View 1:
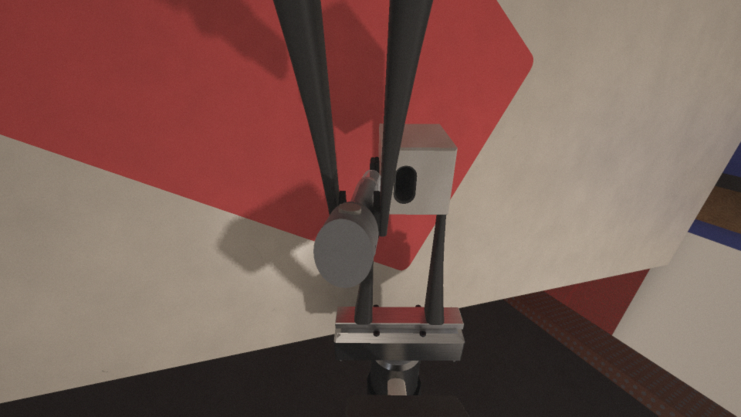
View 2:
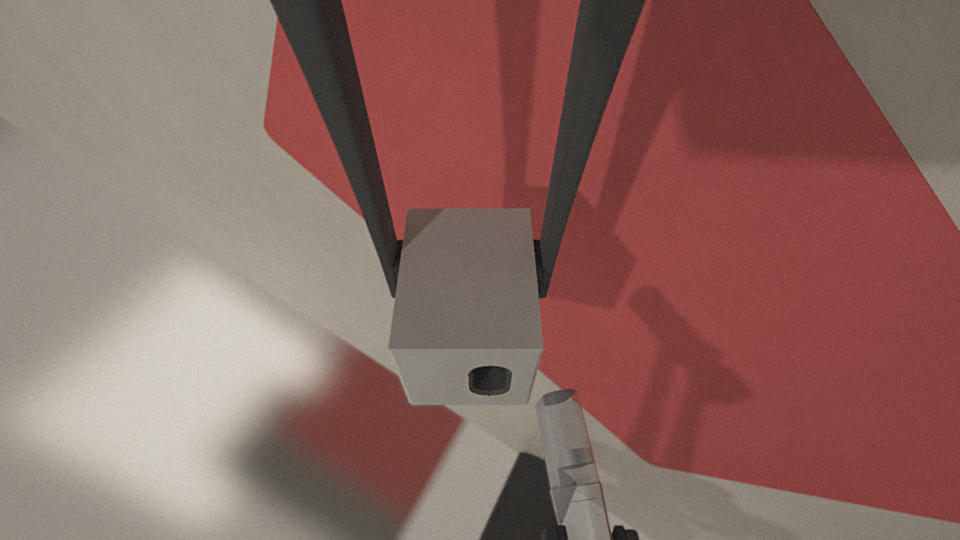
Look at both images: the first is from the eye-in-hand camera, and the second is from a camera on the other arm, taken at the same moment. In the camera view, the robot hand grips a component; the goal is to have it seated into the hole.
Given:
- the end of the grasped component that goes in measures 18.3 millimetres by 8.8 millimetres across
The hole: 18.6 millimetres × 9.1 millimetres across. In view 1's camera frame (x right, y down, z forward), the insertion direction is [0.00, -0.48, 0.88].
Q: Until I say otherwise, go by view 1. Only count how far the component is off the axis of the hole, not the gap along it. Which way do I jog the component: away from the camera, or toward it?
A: away
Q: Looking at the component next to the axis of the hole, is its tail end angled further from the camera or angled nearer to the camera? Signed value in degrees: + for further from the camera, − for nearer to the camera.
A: -8
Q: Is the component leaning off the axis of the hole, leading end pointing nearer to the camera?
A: No
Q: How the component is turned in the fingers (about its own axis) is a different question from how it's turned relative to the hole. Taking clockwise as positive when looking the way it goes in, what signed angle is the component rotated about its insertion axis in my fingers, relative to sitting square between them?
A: 4°
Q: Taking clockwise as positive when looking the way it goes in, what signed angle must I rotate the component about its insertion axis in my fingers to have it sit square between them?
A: -4°
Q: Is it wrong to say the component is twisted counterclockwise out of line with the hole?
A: Yes
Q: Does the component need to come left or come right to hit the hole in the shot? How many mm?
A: Right, 16.3 mm
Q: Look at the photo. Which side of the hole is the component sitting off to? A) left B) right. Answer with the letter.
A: A
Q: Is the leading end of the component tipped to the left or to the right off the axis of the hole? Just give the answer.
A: Right
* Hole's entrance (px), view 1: (405,185)
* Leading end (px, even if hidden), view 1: (371,187)
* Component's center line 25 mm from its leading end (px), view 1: (363,206)
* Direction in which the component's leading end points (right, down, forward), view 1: [0.13, -0.37, 0.92]
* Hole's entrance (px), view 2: (489,381)
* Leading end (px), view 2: (555,398)
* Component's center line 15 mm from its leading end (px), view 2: (569,462)
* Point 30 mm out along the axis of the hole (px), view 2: (491,514)
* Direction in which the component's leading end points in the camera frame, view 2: [-0.14, -0.86, 0.49]
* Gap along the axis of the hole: 4.1 mm
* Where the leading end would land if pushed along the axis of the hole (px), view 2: (553,382)
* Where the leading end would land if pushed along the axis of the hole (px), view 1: (371,184)
